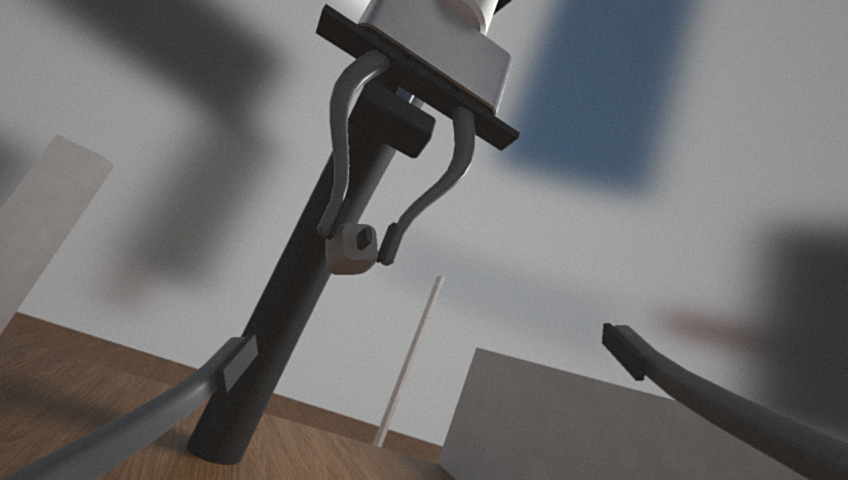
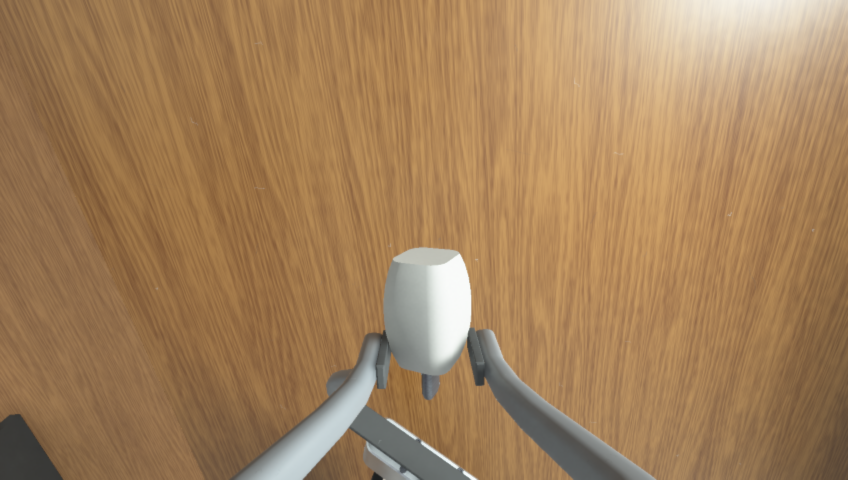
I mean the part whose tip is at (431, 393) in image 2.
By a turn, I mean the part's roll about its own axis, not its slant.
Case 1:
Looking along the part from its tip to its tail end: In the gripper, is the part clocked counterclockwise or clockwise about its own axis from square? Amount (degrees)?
counterclockwise, 26°
